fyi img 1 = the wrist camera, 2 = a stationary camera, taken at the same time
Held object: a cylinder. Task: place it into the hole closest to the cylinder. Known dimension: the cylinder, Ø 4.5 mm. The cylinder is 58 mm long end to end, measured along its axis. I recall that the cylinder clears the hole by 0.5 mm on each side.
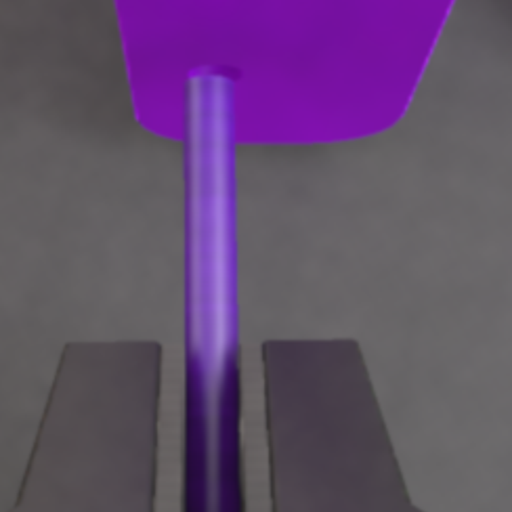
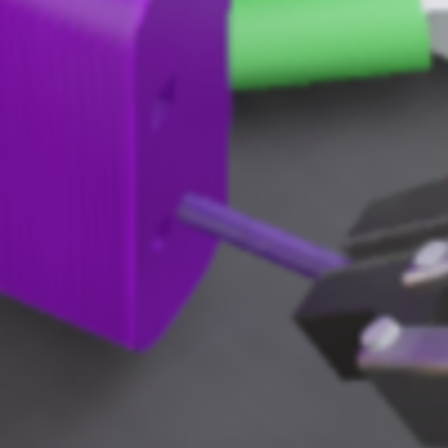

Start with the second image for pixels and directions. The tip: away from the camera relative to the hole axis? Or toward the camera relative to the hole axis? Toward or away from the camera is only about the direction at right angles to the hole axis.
Toward
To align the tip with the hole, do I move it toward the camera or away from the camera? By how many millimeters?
7.3 mm away
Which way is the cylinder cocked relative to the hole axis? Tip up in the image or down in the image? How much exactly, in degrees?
0.0°
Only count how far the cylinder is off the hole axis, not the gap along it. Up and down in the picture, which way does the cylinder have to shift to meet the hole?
Down
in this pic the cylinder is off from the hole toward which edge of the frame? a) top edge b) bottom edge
a
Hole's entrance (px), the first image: (215, 74)
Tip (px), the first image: (208, 84)
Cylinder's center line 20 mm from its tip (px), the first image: (211, 306)
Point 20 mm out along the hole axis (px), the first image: (218, 279)
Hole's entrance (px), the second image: (162, 232)
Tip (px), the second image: (184, 207)
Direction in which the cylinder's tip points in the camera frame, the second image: [-0.89, -0.37, 0.27]
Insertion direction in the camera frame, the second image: [-0.89, -0.37, 0.27]
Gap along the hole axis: 3.9 mm
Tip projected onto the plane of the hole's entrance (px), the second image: (160, 197)
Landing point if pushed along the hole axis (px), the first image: (208, 43)
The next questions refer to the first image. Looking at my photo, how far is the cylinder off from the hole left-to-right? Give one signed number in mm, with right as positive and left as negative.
-0.6 mm
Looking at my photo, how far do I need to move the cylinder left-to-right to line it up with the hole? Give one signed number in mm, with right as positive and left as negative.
+0.6 mm
